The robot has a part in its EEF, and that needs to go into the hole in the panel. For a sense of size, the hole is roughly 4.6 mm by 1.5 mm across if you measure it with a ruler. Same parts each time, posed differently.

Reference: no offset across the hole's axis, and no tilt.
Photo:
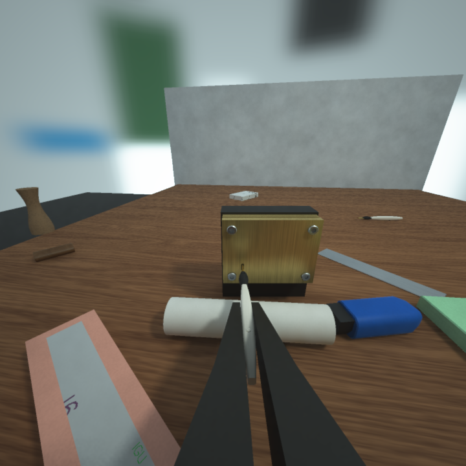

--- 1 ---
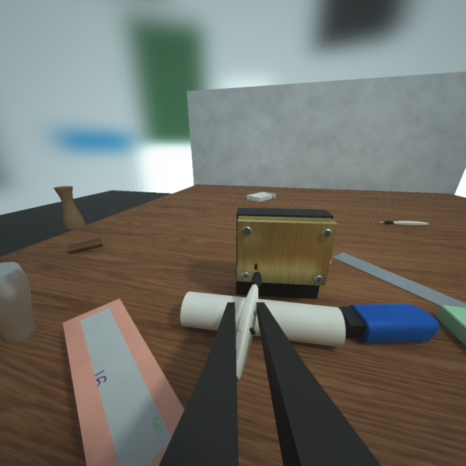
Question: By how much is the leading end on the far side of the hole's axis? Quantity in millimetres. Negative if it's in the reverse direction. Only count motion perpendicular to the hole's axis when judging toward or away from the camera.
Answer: -2.4

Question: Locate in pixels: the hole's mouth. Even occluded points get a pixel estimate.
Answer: (255, 266)

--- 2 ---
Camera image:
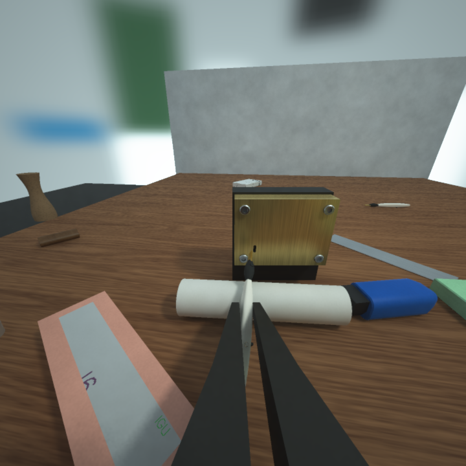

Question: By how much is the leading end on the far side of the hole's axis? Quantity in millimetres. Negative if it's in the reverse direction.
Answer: -0.9

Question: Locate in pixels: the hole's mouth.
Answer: (254, 248)

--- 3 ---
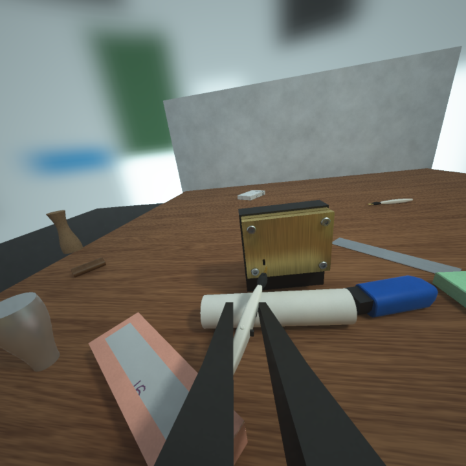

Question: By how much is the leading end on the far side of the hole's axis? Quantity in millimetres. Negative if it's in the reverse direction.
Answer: -3.4

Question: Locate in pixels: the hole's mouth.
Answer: (263, 262)

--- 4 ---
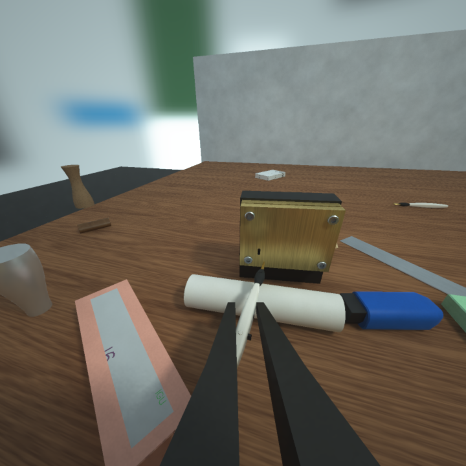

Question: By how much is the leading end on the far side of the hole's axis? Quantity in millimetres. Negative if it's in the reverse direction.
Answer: +2.2

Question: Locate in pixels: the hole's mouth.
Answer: (258, 251)
